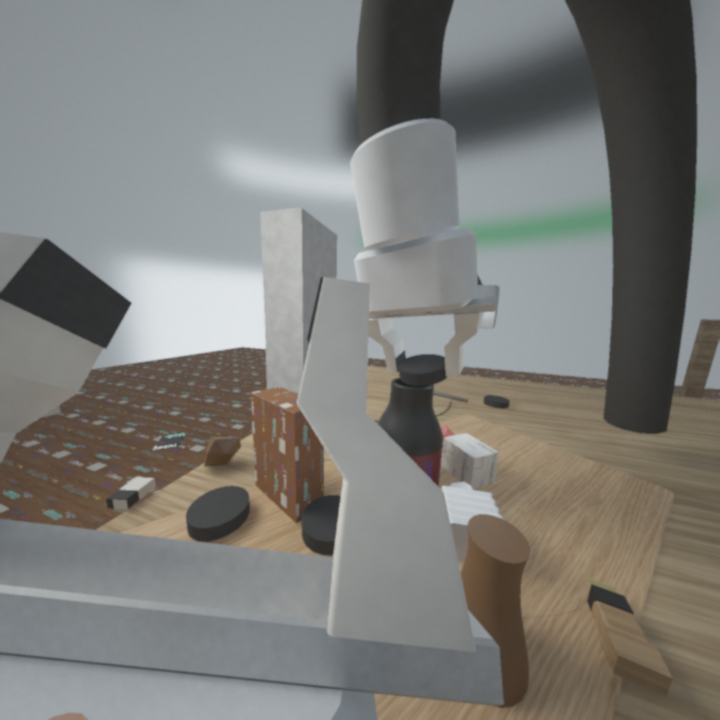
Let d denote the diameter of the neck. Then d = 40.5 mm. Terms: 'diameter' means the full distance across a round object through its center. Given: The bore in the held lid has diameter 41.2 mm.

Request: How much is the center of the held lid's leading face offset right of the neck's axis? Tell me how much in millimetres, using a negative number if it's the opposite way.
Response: 10.0
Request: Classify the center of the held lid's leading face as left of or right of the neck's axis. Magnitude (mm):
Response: Right, 10.0 mm
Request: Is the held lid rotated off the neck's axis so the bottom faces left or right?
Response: Right
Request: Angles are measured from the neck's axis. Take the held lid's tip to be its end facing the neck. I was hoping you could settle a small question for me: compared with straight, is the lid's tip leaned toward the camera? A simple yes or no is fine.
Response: No
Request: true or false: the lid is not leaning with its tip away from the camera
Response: false
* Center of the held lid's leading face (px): [423, 374]
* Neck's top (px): [412, 382]
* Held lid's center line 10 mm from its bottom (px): [422, 365]
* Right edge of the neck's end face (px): [433, 384]
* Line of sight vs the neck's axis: 75°
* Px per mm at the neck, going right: 1.1
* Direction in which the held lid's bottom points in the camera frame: [0.19, 0.92, 0.34]
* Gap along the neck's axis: 7.9 mm
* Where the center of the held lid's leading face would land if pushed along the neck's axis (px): [423, 382]
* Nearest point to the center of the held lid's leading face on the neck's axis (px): [412, 374]
